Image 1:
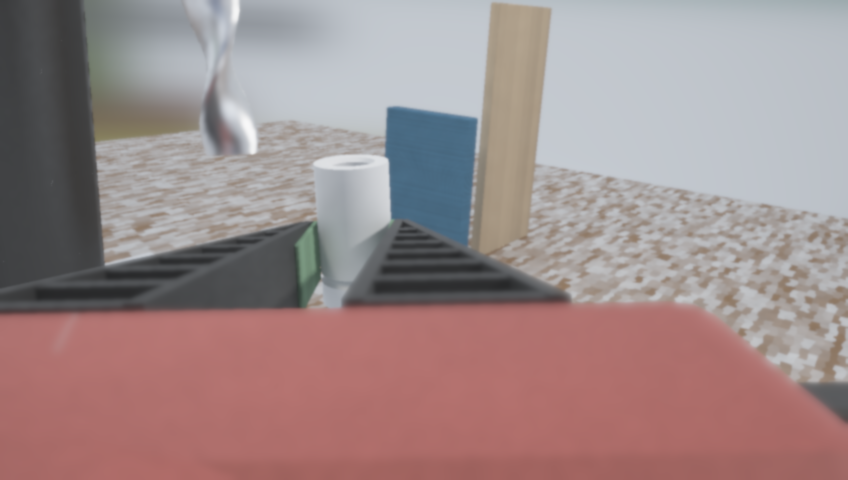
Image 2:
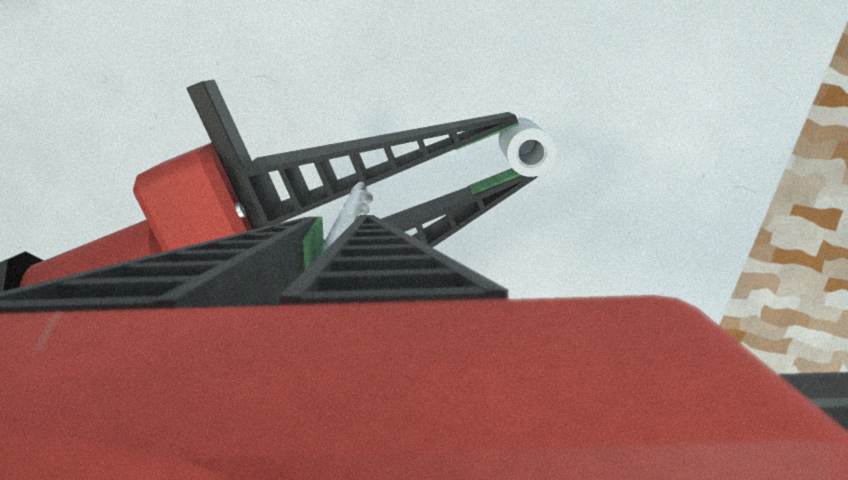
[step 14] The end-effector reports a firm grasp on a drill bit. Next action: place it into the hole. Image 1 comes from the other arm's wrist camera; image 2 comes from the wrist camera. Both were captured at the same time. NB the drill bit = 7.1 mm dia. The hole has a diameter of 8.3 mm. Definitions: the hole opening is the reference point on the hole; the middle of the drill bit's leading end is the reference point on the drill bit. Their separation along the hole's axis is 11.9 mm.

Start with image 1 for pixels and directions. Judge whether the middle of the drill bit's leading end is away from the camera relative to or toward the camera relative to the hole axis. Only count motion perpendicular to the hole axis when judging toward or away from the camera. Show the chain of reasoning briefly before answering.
Image 1: leading end at (231, 153), hole at (350, 161)
Image 2: leading end at (362, 193), hole at (531, 152)
Let g be the gap along the axis, d the offset away from image 1's camera, and s the offset to the right in image 1
s ≈ -18.7 mm
In image 1 it looks 1.8 mm out along the axis: 0.98 g + 0.19 d + 0.01 s = 1.8
In image 2 it looks -46.4 mm across the axis (right is positive): 0.98 d - 0.18 s = -46.4
Solving: g = 11.9 mm, d = -50.8 mm
Answer: toward
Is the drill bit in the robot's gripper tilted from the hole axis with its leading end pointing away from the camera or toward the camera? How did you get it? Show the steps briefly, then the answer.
Leading end at (231, 153)
10 mm back along its center line: (221, 74)
If it were straight, that would be at (223, 75)
The difference has a component of 0.4 px away from the camera
At about 0.96 px/mm, that's 0.4 / 0.96 = 0.4 mm
Its rear end leans asin(0.4 / 10) = 2° that way, so its leading end points toward the camera
Answer: toward
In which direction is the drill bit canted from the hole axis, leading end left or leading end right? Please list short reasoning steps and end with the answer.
Leading end at (231, 153)
10 mm back along its center line: (221, 74)
If it were straight, that would be at (223, 75)
The difference has a component of 2.8 px left
At about 8.14 px/mm, that's 2.8 / 8.14 = 0.3 mm
Its rear end leans asin(0.3 / 10) = 2° that way, so its leading end points right
Answer: right
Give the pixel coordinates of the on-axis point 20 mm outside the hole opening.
(345, 62)
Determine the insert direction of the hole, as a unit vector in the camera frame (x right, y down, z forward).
[0.02, 0.95, 0.30]
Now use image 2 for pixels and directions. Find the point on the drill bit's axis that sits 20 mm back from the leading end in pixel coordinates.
(358, 204)
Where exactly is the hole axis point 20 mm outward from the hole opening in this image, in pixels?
(541, 163)
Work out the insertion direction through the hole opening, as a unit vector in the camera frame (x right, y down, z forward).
[0.01, -0.28, 0.96]
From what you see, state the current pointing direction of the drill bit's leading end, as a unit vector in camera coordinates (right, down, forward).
[-0.01, -0.23, 0.97]
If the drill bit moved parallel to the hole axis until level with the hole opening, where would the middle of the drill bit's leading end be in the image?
(366, 185)
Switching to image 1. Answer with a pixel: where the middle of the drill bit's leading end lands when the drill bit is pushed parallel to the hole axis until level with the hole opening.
(241, 240)
